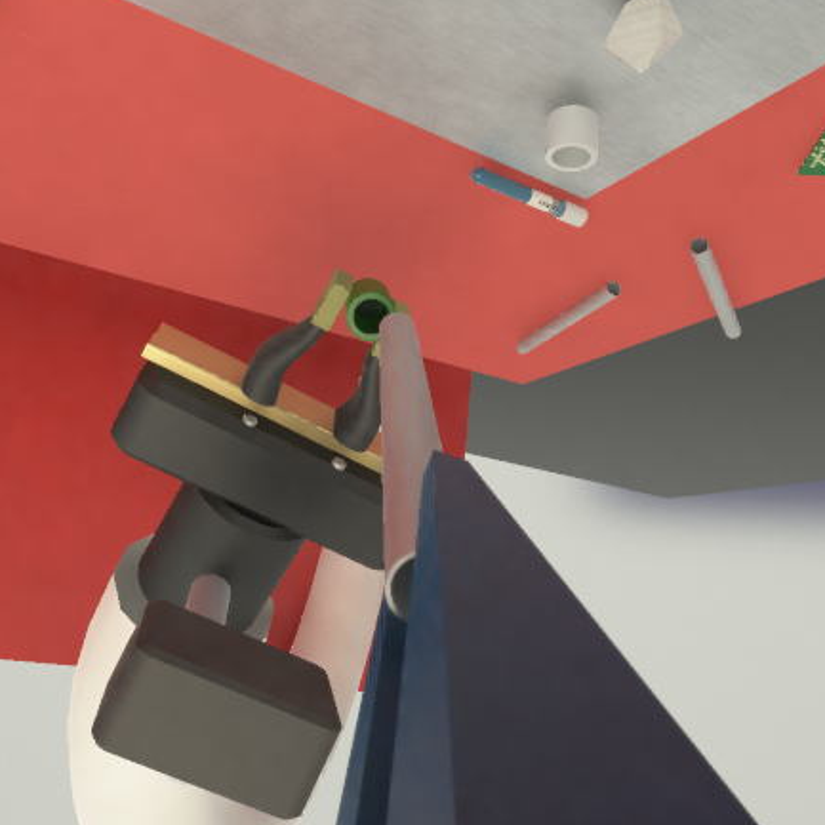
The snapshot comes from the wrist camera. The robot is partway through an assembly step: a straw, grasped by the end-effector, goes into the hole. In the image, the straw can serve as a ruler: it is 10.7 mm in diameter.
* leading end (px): (397, 330)
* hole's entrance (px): (371, 316)
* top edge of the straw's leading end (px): (397, 312)
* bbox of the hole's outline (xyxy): [353, 298, 389, 334]
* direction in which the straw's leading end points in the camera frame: [-0.02, -0.21, 0.98]
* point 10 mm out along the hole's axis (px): (372, 322)
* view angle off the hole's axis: 10°
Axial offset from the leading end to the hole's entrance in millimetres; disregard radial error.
Hard to tell when looking along the axis: probably 6 to 32 mm. A side view would settle it.
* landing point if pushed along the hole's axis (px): (393, 319)
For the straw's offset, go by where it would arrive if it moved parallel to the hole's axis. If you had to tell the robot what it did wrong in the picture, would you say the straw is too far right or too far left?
I'd say it's too far right.
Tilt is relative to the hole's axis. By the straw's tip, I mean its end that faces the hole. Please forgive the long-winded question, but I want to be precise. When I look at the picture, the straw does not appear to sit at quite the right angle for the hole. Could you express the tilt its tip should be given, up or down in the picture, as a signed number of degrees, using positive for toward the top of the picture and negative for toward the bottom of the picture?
-2°
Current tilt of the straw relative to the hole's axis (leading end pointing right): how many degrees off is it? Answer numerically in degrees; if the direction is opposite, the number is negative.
2
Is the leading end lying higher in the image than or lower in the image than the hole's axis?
lower
